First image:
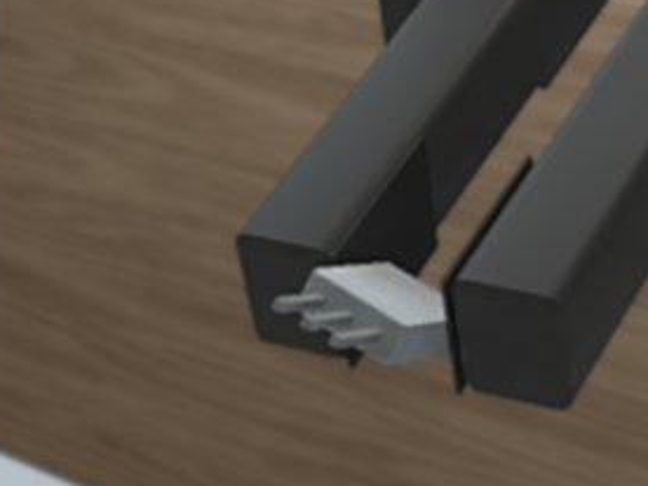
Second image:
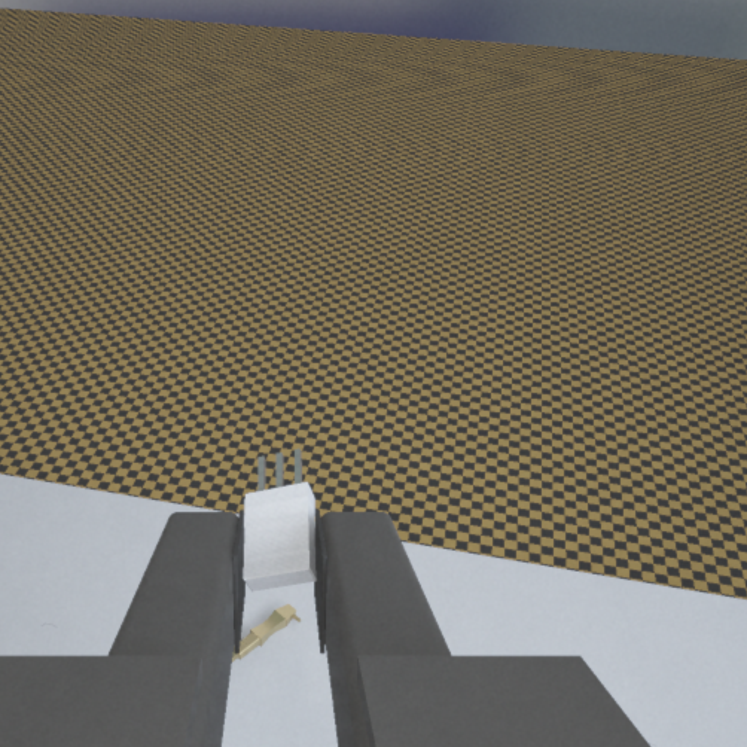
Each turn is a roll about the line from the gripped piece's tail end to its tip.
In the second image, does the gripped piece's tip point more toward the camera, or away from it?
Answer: Away
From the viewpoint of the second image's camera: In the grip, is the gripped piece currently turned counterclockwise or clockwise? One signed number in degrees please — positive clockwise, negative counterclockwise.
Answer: -18
